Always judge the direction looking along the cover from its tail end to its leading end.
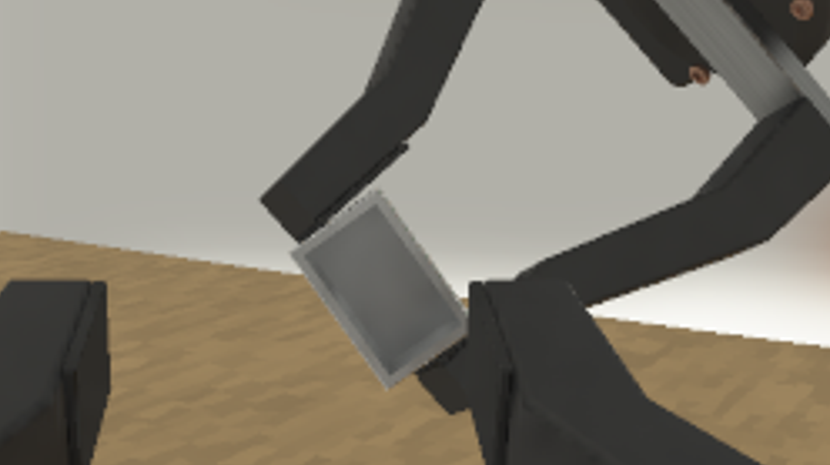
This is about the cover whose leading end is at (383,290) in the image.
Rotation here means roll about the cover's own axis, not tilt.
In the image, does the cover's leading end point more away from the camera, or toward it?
Toward
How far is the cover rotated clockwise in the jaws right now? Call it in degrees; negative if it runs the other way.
-6
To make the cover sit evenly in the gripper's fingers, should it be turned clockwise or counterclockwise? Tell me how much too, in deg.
6 degrees clockwise
